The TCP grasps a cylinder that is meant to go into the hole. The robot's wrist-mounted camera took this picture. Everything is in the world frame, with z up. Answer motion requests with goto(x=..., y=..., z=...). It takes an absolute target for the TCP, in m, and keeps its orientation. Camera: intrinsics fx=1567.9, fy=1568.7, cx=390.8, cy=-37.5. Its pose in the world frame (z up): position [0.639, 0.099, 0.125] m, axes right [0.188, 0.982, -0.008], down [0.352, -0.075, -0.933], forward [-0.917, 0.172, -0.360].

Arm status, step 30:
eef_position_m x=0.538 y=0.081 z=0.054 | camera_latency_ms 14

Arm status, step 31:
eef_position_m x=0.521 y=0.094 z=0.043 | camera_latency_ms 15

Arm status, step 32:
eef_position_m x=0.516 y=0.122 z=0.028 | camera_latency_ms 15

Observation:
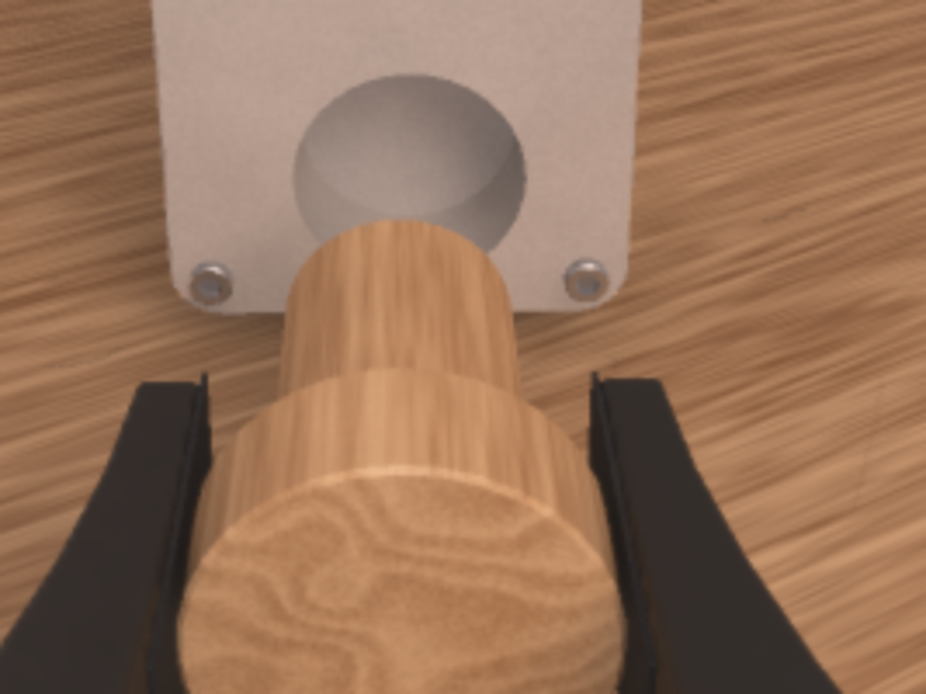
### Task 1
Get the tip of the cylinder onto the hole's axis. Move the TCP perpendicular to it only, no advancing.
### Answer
goto(x=0.516, y=0.123, z=0.027)

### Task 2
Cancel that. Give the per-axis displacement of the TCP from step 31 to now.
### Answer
x=-0.005 y=0.028 z=-0.015

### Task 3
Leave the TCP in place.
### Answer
goto(x=0.516, y=0.122, z=0.028)
